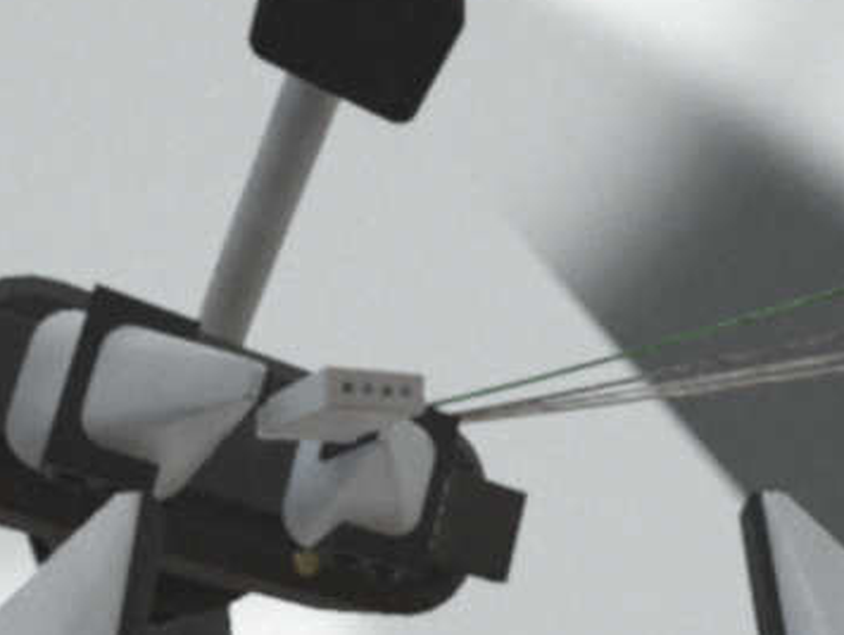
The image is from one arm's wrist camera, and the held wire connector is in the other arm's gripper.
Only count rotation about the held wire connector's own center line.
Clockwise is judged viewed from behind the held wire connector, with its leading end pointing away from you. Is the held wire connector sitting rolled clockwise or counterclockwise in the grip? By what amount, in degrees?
Clockwise, 16°
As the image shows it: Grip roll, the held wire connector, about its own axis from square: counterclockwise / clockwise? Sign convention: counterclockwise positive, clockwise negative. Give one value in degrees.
+16
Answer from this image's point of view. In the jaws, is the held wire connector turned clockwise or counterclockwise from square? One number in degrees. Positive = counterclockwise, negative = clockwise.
+16
